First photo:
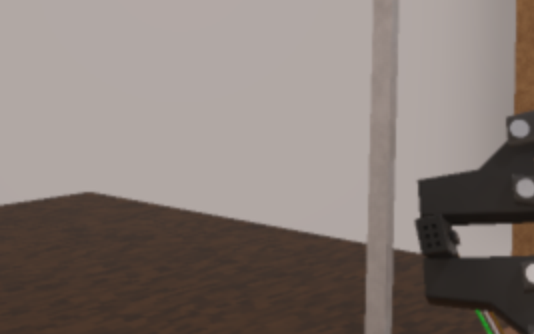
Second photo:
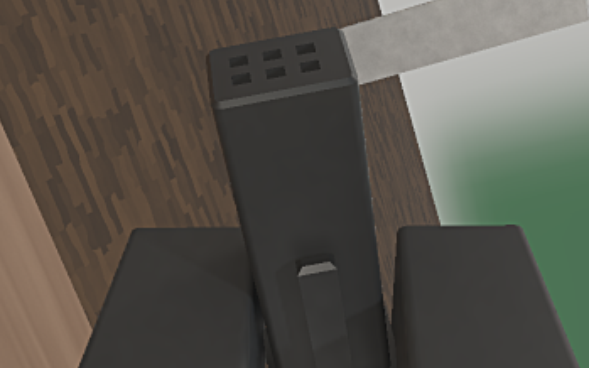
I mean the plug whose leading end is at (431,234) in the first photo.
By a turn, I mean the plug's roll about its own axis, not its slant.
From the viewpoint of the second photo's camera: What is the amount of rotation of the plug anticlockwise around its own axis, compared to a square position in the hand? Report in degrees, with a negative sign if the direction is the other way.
8
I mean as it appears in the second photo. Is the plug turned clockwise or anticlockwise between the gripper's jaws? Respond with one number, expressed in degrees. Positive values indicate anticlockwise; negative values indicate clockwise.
8
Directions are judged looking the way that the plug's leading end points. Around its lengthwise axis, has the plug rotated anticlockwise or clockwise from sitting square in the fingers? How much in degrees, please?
clockwise, 8°
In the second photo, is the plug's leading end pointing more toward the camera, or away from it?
toward
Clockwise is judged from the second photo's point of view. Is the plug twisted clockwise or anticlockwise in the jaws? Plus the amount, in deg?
anticlockwise, 8°
